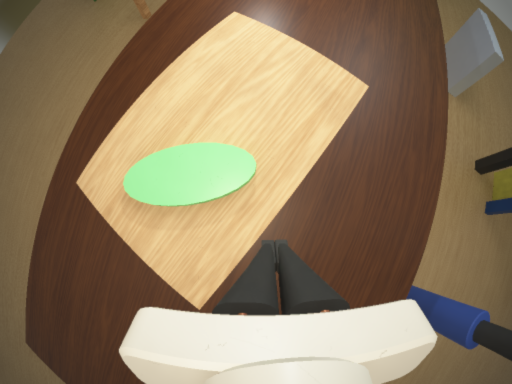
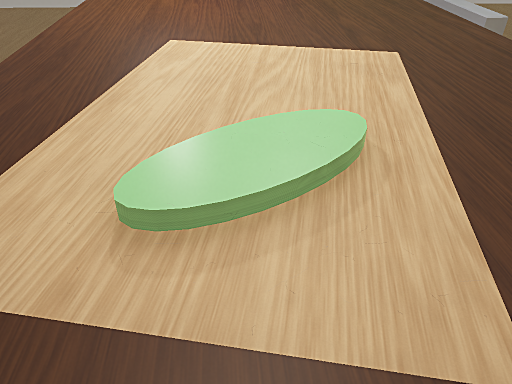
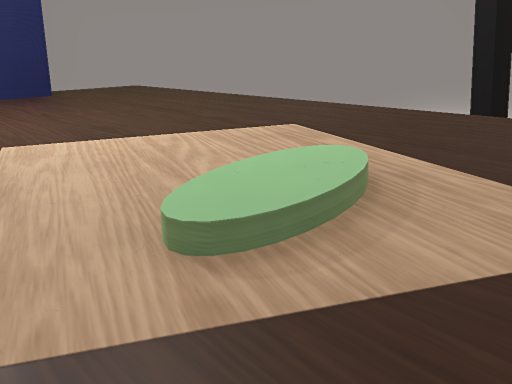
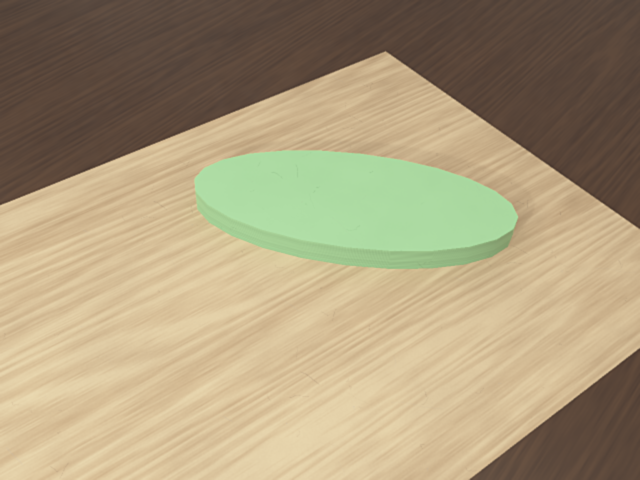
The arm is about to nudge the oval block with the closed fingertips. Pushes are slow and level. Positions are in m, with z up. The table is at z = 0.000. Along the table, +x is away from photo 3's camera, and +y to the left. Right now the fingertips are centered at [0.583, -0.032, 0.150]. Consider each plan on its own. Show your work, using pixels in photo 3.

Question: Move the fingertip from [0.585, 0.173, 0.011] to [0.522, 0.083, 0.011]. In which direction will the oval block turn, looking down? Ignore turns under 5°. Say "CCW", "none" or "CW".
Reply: Center of mass: [280, 186]
Path: [166, 167] to [310, 184]
The line of the push goes through the center of mass.
That leaves almost no lever to turn it.
Answer: none

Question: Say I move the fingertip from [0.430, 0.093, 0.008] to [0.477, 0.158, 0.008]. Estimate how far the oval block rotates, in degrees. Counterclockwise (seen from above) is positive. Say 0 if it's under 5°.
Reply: Center of mass: [280, 186]
Path: [306, 242] to [165, 216]
Looking along the push, its line passes 0.079 m left of the center of mass.
Pushing on the left turns it clockwise.
Answer: -26

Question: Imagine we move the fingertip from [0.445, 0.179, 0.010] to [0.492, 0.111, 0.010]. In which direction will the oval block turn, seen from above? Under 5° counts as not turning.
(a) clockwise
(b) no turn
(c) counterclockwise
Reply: Center of mass: [280, 186]
Path: [105, 235] to [260, 202]
Looking along the push, its line passes 0.027 m right of the center of mass.
Pushing on the right turns it counterclockwise.
Answer: c

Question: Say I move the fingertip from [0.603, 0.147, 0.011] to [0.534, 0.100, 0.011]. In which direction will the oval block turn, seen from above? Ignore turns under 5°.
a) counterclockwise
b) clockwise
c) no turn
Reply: Center of mass: [280, 186]
Path: [207, 161] to [279, 180]
The line of the push goes through the center of mass.
That leaves almost no lever to turn it.
Answer: c
